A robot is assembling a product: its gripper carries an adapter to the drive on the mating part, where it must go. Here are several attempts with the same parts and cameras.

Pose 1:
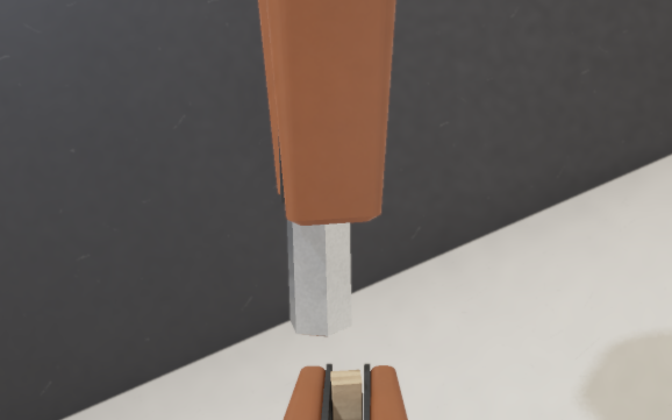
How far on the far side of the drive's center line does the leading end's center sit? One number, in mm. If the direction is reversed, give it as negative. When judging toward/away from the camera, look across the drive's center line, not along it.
2.1
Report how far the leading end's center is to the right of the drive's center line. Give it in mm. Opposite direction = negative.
-5.1
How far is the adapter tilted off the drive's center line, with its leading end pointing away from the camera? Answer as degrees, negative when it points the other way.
0
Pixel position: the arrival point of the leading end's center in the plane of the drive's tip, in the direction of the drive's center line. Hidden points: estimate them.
x=322, y=374
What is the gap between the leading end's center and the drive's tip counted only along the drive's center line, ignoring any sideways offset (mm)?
11.2 mm

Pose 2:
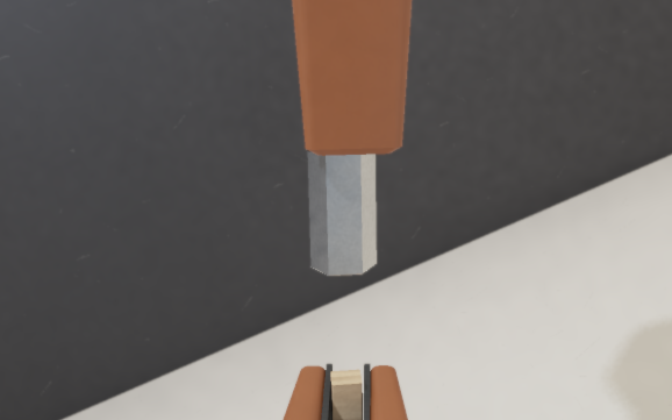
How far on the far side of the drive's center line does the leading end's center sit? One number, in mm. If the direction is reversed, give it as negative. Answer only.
0.0
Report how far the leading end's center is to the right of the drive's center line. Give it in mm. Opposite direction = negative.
0.0
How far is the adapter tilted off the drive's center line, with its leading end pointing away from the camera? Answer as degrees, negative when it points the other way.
0
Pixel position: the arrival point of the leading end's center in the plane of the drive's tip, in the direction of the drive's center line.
x=346, y=377
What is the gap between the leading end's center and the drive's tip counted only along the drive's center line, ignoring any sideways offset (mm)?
24.6 mm
